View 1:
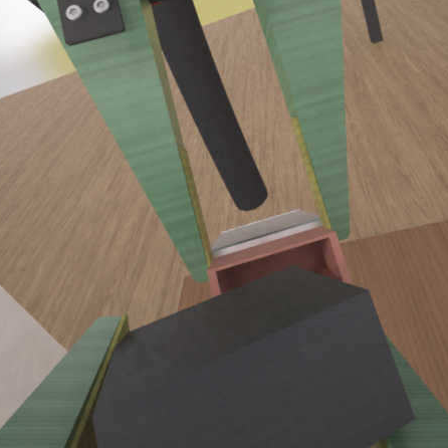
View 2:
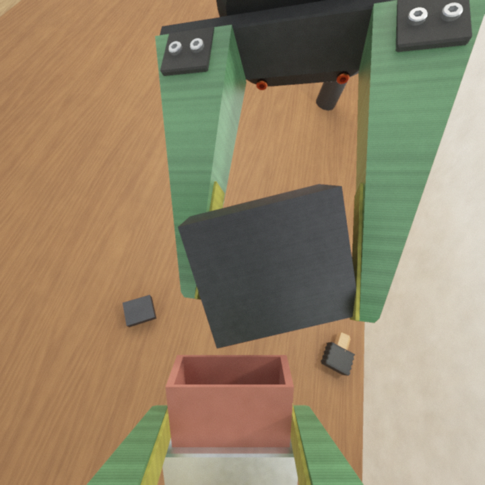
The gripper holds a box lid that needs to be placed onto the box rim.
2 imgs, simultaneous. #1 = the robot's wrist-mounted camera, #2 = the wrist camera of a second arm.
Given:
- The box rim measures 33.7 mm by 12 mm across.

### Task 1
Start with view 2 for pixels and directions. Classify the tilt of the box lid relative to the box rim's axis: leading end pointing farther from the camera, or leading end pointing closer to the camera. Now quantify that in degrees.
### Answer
0.0°
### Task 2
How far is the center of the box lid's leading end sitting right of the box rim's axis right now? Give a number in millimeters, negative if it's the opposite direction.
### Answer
+14.5
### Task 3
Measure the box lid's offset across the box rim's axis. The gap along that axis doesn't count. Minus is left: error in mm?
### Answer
14.5 mm
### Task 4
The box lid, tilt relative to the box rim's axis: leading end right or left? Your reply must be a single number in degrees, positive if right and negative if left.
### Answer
+13.8
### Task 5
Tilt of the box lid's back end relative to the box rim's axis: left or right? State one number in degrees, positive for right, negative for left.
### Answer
-13.8
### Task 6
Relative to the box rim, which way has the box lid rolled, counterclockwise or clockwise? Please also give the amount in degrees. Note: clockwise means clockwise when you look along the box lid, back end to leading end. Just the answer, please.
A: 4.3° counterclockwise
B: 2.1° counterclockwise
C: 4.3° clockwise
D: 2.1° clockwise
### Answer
B
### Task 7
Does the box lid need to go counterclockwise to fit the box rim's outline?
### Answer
No
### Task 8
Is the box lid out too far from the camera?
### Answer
Yes
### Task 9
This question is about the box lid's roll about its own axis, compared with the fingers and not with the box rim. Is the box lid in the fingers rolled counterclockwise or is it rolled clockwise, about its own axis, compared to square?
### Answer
counterclockwise
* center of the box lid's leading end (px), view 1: [222, 339]
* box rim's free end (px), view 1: [279, 276]
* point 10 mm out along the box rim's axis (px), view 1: [282, 285]
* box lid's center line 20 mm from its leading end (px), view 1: [243, 376]
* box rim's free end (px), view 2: [230, 369]
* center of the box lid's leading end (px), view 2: [282, 316]
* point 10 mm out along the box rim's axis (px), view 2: [230, 339]
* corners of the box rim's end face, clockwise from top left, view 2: [177, 355], [286, 355], [293, 386], [165, 386]
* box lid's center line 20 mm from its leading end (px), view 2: [267, 252]
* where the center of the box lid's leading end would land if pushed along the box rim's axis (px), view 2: [280, 355]
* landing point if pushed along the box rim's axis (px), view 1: [226, 319]
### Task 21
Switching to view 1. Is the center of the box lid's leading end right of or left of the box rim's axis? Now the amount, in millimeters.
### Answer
12.8 mm left
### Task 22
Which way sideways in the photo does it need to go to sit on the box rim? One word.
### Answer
right
